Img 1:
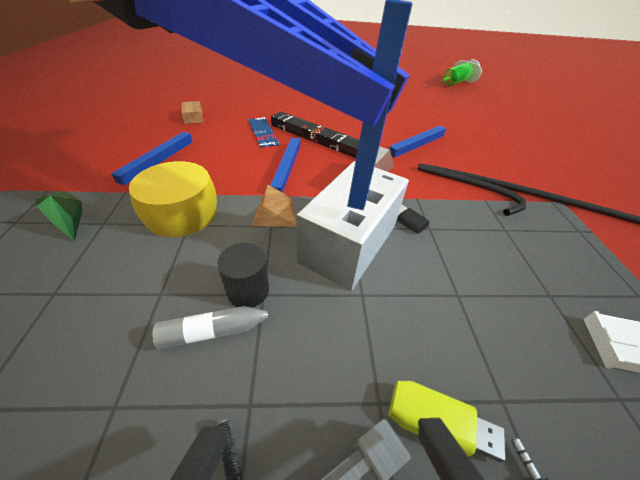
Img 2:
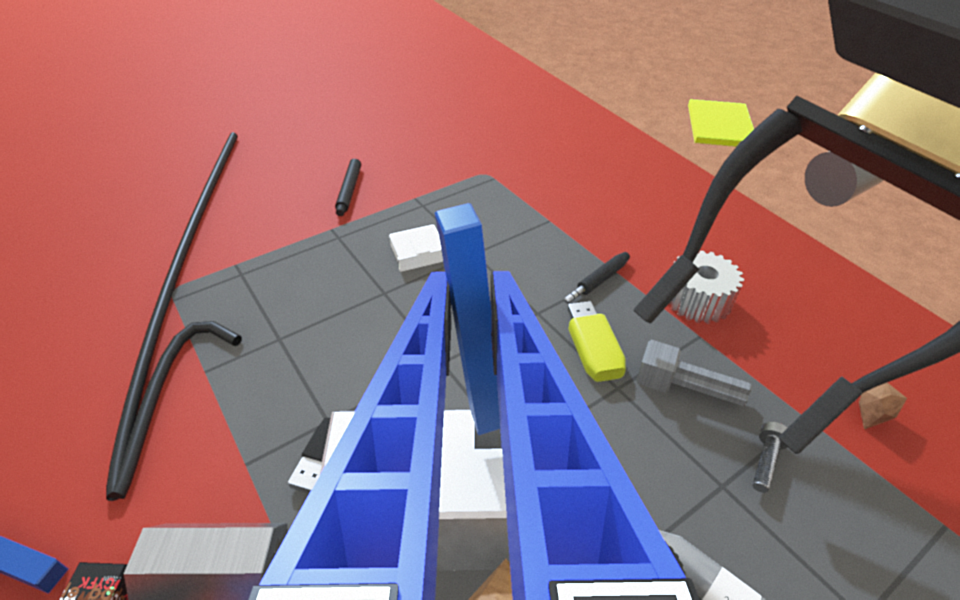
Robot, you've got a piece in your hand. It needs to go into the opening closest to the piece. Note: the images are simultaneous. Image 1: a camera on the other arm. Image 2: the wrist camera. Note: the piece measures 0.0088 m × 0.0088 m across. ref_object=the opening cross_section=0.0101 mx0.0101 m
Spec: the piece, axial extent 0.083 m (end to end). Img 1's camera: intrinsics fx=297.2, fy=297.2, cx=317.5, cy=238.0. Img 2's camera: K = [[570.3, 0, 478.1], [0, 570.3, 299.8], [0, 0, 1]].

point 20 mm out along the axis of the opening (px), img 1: (359, 187)
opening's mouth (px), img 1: (353, 218)
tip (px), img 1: (356, 204)
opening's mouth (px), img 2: (488, 436)
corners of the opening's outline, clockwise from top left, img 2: (473, 423), (502, 423), (504, 449), (474, 449)
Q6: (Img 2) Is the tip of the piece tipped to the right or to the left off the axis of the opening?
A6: right
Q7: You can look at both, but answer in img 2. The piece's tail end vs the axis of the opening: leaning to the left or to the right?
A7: left
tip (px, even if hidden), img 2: (487, 421)
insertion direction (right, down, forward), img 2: [0.00, 0.72, 0.70]
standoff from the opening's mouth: 8.8 mm
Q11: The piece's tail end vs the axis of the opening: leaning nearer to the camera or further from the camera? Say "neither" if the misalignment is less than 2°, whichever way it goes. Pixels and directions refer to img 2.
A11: neither
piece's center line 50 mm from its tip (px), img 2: (472, 317)
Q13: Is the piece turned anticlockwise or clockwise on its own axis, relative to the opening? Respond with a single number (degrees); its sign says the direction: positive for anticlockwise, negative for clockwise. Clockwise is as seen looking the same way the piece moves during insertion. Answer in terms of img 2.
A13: 15.7
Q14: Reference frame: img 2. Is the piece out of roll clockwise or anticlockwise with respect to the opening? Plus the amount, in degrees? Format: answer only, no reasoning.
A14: anticlockwise, 15.7°
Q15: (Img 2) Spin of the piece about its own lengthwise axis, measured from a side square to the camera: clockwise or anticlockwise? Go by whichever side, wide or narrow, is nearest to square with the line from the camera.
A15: anticlockwise
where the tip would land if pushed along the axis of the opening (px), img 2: (487, 436)
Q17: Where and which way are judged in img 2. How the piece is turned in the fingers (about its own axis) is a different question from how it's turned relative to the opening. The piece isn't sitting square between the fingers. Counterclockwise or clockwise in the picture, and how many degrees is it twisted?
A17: Counterclockwise, 15.7°
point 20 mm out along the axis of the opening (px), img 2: (489, 401)
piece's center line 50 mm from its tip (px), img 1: (378, 103)
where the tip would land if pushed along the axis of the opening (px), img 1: (354, 217)
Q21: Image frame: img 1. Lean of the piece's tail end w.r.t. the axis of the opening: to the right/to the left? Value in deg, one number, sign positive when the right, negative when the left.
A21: 1.4
